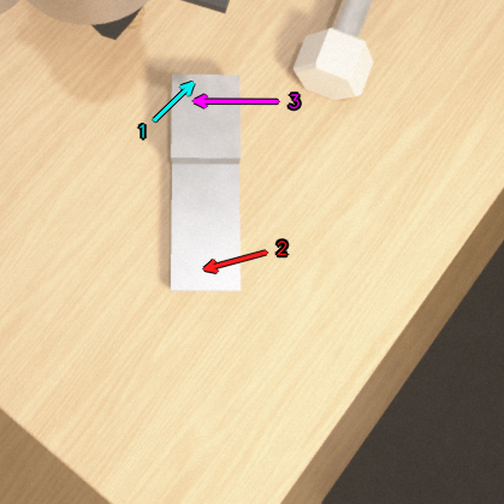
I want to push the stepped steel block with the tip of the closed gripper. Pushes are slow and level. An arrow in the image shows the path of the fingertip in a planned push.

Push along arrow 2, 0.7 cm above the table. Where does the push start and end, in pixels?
From [265, 252] to [205, 268]

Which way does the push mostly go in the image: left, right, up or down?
left

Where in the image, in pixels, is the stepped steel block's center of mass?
[205, 165]

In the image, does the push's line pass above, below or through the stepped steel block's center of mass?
Below it

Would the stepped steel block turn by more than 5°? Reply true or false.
true
